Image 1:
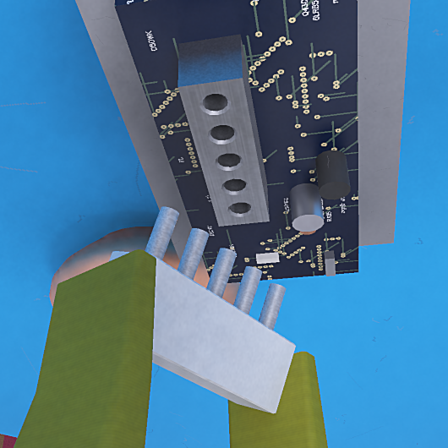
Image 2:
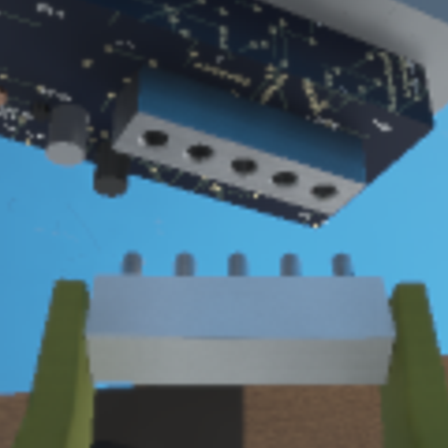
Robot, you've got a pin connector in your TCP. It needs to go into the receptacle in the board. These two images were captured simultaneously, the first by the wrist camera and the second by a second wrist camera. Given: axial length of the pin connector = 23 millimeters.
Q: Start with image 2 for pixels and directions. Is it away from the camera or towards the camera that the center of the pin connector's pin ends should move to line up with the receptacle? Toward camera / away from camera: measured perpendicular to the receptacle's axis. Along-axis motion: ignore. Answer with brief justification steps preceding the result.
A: Image 2: leading end at [237, 260], receptacle at [243, 167]
Image 1: leading end at [228, 251], receptacle at [229, 162]
Let g be the gap along the axis, d the offset away from image 2's camera, and s the offset to the right in image 2
s ≈ -1.1 mm
In image 2 it looks 14.2 mm out along the axis: 0.82 g + 0.58 d = 14.2
In image 1 it looks 15.7 mm out along the axis: 0.79 g - 0.37 d - 0.5 s = 15.7
Solving: g = 18.4 mm, d = -1.6 mm
=> Away

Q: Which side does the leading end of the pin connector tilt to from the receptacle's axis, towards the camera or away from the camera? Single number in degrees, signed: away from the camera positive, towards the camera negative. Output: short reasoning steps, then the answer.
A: If it were straight, the pin connector would be seen about 61° from end-on
It's seen about 37° from end-on
Its back end leans 61 - 37 = 24° towards the camera, so its leading end points away from the camera
=> 24

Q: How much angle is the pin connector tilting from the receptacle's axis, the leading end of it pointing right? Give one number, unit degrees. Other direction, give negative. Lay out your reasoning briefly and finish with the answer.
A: Leading end at [237, 260]
20 mm back along its center line: [239, 349]
If it were straight, that would be at [238, 382]
The difference has a component of 2.1 px right
At about 7.2 px/mm, that's 2.1 / 7.2 = 0.3 mm
Its back end leans asin(0.3 / 20) = 1° that way, so its leading end points left
=> -1

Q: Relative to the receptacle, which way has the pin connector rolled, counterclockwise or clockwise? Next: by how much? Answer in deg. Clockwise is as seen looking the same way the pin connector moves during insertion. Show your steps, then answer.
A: Across its leading end, its midline runs from [123, 259] to [350, 261]
Matched to the receptacle, that would run from [133, 216] to [333, 301]
So it's rolled about 27° counterclockwise
=> 27° counterclockwise

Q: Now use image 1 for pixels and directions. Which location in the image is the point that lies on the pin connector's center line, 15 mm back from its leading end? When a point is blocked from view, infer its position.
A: [201, 331]

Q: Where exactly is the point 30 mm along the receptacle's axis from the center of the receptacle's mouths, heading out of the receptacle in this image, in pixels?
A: [233, 305]

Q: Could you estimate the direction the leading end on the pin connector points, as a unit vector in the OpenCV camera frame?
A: [0.34, -0.90, 0.28]

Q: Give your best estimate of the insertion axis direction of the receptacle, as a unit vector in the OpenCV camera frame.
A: [0.03, -0.83, 0.55]

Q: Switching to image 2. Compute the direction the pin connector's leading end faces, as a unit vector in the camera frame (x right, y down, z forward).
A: [0.03, -0.53, 0.85]

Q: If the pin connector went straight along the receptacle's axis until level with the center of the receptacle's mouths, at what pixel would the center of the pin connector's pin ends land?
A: [236, 162]

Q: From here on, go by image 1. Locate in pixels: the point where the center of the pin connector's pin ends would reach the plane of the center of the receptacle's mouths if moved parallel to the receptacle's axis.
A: [226, 168]
